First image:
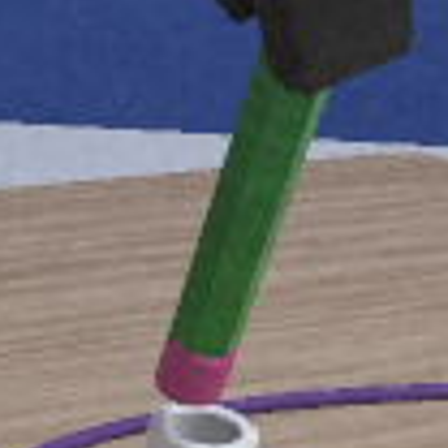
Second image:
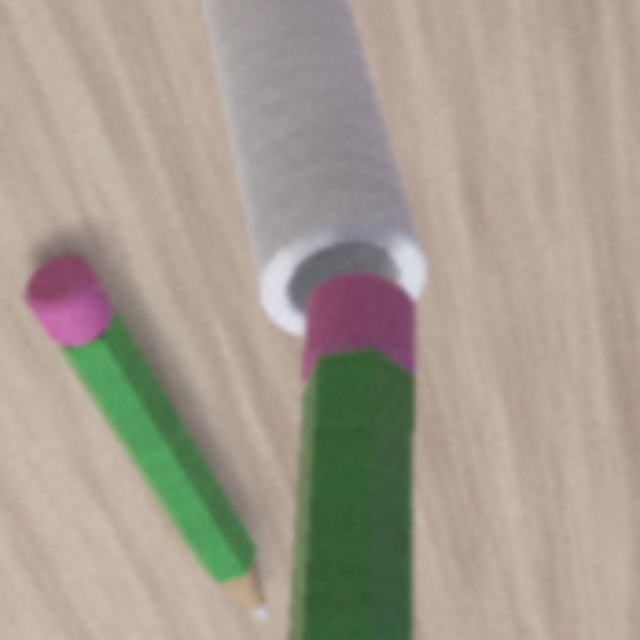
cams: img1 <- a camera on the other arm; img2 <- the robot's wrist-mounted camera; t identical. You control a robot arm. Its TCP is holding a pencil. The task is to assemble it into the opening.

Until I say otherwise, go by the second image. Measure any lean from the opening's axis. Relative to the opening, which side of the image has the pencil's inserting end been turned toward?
Right
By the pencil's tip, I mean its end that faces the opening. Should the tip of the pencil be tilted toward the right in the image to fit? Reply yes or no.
no
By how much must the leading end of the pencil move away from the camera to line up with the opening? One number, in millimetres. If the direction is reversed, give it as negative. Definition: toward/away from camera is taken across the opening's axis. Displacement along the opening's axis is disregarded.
3.5
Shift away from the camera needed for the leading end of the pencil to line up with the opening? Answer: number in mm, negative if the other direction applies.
3.5
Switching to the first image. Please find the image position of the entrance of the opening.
(204, 425)
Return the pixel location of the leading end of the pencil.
(186, 389)
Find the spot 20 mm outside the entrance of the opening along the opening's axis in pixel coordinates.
(228, 302)
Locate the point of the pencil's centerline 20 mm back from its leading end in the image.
(224, 278)
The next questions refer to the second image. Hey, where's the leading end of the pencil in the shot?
(361, 303)
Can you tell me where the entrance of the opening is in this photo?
(345, 285)
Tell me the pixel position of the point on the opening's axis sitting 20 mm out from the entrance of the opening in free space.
(384, 446)
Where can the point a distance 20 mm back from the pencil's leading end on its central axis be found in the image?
(355, 478)
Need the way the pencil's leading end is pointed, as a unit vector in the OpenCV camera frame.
[0.00, -0.73, 0.68]
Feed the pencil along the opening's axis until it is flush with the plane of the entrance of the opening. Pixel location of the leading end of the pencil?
(350, 258)
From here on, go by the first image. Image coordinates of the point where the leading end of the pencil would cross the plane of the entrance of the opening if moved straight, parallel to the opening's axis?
(179, 425)
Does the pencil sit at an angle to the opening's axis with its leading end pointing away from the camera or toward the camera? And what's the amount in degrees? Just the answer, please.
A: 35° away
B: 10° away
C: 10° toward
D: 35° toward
B
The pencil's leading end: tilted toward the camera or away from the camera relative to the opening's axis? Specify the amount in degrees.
10° away
